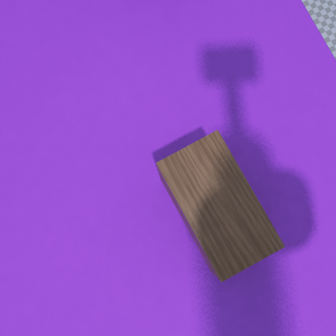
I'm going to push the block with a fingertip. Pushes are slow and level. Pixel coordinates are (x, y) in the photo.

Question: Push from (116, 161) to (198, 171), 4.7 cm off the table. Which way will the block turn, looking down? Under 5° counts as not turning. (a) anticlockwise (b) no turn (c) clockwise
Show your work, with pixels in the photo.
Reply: In the photo, it goes mostly right.
The center of mass is at (214, 208).
The push's line passes above the center of mass.
Pushing right, above the center of mass, turns it clockwise.
Answer: c
